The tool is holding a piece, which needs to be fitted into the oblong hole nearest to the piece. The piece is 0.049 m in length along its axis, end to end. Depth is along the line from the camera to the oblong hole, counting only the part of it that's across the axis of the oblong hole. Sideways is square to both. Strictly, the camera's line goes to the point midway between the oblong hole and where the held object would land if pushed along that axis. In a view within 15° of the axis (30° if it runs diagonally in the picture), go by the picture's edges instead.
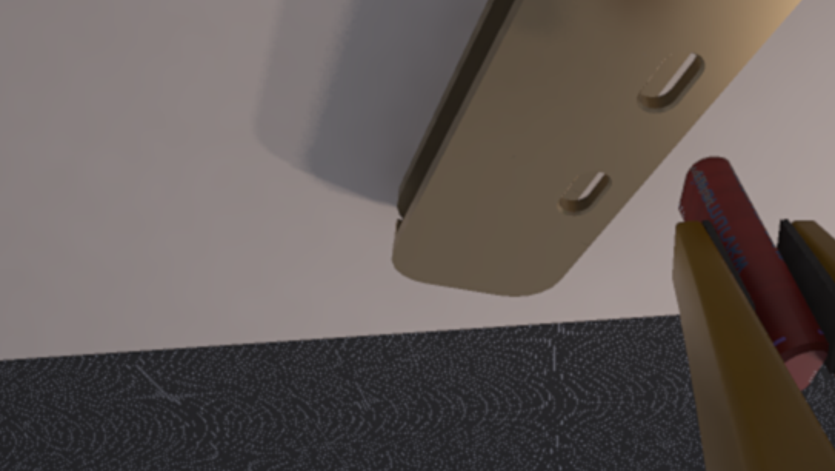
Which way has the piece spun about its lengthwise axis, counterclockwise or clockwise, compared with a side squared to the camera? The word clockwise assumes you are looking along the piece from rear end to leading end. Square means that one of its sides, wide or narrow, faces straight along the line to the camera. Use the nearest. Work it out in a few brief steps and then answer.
Across its leading end, its midline runs from (684, 186) to (719, 180)
Square to the camera, that would run from (685, 191) to (719, 176)
So it's rolled about 25° clockwise
Answer: Clockwise
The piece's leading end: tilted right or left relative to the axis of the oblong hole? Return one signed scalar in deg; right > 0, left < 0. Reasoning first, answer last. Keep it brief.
Leading end at (702, 183)
30 mm back along its center line: (753, 289)
If it were straight, that would be at (736, 292)
The difference has a component of 17.3 px right
At about 4.65 px/mm, that's 17.3 / 4.65 = 3.7 mm
Its rear end leans asin(3.7 / 30) = 7° that way, so its leading end points left
Answer: -7
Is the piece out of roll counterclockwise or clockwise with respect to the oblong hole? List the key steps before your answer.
Across its leading end, its midline runs from (684, 186) to (719, 180)
Matched to the oblong hole, that would run from (687, 181) to (716, 185)
So it's rolled about 24° counterclockwise
Answer: Counterclockwise
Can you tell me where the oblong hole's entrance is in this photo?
(670, 83)
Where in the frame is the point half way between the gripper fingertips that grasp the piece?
(741, 248)
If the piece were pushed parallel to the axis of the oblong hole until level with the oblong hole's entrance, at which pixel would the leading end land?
(670, 83)
